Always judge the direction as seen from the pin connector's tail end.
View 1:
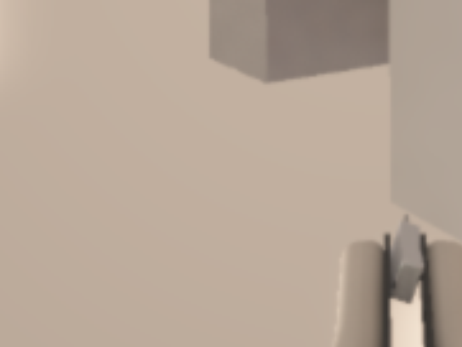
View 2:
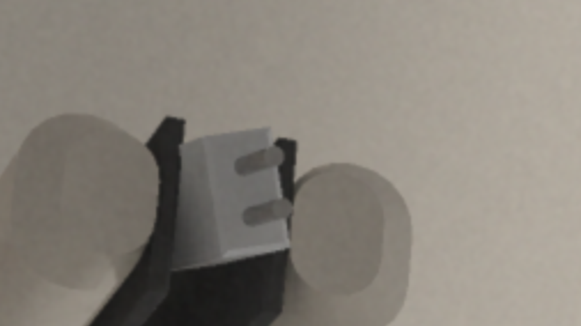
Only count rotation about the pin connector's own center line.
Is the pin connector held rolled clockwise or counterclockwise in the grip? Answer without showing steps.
clockwise
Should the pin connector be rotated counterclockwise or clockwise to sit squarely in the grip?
counterclockwise
